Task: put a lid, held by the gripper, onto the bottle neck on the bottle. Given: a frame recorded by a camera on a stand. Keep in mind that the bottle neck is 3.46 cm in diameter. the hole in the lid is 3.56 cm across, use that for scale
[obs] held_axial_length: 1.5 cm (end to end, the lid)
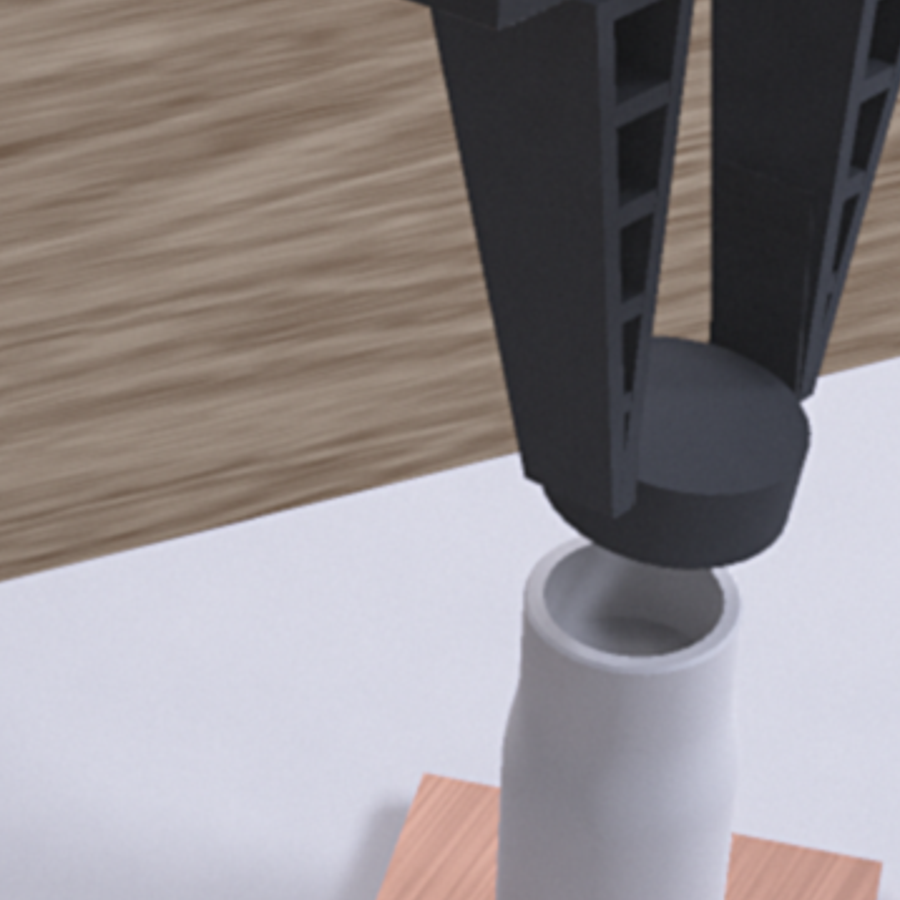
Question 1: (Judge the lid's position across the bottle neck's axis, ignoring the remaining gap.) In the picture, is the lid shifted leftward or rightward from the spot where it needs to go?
It's shifted rightward.
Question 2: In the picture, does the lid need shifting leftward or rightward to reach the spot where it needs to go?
It needs shifting leftward.
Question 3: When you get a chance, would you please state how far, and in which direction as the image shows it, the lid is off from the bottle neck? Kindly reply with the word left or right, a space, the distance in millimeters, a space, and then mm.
right 3.1 mm
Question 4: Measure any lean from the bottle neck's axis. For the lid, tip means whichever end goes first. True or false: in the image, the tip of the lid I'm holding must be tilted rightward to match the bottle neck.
True
